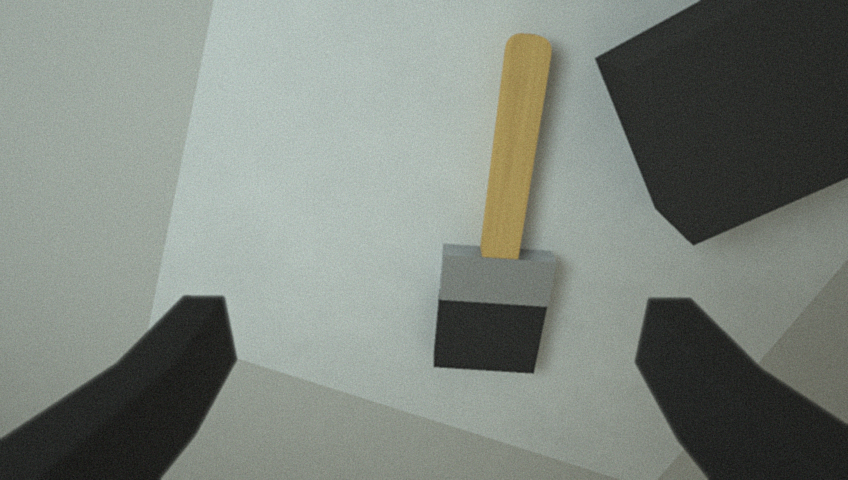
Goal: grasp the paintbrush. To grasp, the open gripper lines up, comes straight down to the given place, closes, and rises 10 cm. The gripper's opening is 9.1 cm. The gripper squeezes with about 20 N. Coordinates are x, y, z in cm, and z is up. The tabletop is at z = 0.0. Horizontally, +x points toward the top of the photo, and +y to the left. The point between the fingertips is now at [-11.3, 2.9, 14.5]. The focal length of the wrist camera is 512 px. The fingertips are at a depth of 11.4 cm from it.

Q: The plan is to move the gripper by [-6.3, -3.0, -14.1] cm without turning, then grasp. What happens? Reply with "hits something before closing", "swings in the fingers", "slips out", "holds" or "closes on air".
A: holds
